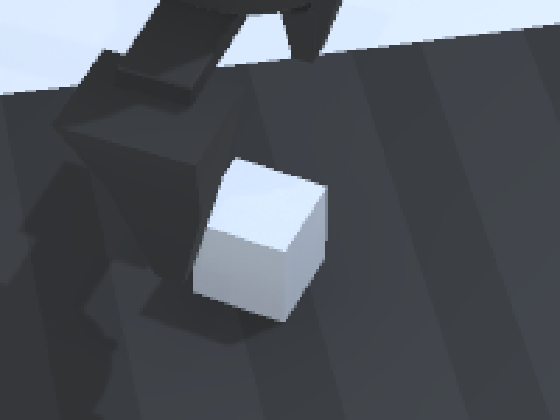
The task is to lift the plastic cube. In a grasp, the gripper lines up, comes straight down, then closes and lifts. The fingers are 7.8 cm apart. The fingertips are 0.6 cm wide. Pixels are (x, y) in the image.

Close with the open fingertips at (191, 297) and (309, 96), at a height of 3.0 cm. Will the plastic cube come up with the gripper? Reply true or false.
false
